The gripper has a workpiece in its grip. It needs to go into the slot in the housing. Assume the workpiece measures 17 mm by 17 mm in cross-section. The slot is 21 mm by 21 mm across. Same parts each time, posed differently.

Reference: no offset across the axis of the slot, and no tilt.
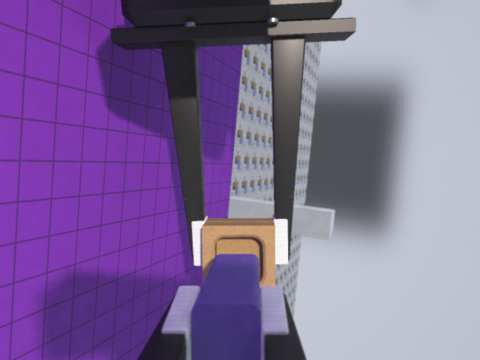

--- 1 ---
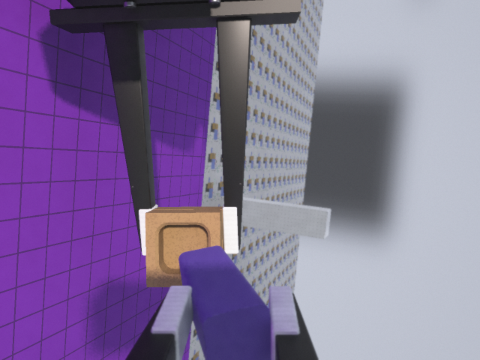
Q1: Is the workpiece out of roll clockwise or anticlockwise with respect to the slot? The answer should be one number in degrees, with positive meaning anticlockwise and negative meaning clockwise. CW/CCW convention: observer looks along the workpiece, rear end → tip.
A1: 7

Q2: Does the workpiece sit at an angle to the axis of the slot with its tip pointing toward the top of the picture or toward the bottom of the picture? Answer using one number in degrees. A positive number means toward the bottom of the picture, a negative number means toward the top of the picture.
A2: -4

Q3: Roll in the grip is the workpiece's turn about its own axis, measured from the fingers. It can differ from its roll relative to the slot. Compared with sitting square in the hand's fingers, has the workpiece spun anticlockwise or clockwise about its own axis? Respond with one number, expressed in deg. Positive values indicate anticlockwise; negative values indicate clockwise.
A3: 7

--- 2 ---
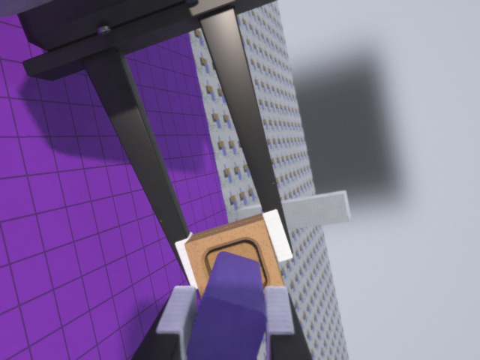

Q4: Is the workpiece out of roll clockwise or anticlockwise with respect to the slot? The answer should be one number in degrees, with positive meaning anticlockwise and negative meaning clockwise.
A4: -34

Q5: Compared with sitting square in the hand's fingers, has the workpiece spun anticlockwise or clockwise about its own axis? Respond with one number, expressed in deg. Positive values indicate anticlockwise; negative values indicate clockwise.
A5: -17
